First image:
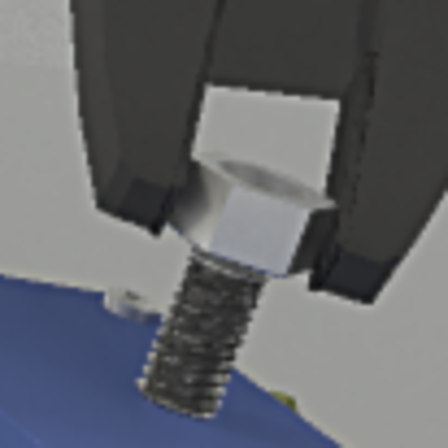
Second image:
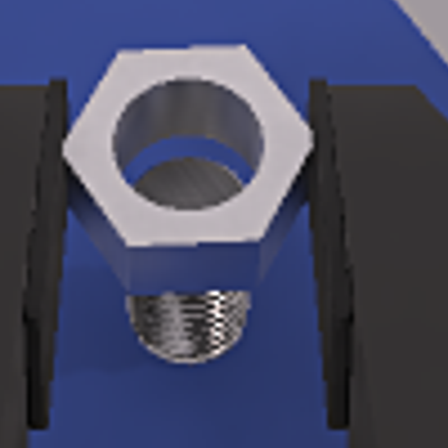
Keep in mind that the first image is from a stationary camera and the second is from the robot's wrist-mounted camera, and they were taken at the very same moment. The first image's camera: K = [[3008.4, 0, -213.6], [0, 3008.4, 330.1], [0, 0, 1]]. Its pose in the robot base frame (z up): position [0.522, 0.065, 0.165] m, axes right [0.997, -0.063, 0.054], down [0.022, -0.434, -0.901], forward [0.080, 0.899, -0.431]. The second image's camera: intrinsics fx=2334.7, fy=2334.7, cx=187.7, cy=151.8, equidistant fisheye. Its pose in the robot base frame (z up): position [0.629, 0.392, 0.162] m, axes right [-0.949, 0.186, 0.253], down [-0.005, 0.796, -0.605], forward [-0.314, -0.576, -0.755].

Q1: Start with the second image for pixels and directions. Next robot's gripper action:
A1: It's lined up and straight, so guide it straight on.

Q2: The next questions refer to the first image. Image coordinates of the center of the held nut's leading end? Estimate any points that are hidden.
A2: (236, 248)

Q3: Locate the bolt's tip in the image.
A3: (231, 260)

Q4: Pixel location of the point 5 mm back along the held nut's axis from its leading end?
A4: (256, 198)

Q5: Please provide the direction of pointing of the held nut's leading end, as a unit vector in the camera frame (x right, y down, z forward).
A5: [-0.32, 0.90, 0.28]

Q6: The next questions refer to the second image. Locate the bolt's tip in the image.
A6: (188, 210)

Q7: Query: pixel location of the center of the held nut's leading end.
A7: (188, 198)

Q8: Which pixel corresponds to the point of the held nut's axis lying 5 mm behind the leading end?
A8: (188, 158)

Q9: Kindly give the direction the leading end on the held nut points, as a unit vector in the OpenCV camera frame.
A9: [0.00, 0.48, 0.87]

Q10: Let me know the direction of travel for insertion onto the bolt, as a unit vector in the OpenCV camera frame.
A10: [0.00, 0.48, 0.87]

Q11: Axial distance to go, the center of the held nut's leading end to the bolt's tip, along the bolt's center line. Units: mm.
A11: 1 mm

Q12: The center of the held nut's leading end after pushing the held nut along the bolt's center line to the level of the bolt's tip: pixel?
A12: (188, 208)

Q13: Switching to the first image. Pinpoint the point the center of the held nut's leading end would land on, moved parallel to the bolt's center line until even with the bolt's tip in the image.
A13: (231, 260)
